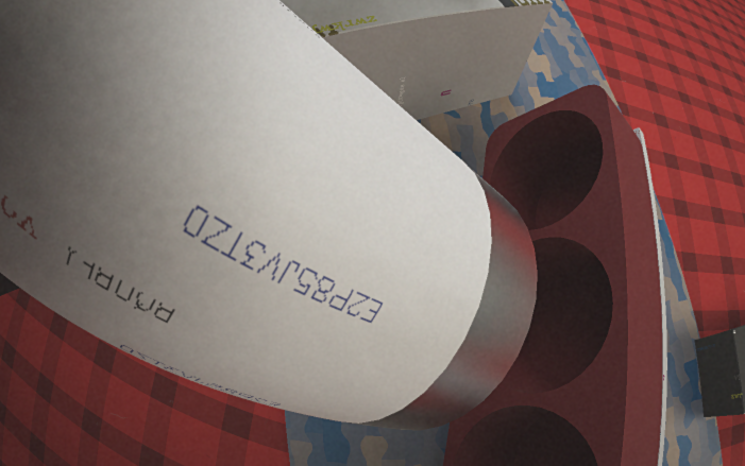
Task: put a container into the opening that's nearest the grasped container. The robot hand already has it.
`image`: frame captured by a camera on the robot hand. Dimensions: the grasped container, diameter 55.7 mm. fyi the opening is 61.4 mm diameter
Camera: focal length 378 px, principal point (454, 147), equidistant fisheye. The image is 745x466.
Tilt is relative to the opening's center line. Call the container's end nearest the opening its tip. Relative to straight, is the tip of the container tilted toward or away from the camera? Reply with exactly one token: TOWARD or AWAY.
AWAY
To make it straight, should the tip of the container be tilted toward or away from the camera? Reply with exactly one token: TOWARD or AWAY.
TOWARD
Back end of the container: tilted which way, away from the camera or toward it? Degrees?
Toward the camera, 3°
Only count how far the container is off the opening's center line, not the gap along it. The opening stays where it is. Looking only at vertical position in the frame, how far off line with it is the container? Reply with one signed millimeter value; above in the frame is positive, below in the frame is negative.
-7 mm
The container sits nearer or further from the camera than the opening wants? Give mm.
Nearer, 19 mm.
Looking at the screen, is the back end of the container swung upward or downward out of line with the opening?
upward
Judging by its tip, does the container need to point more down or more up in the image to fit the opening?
up
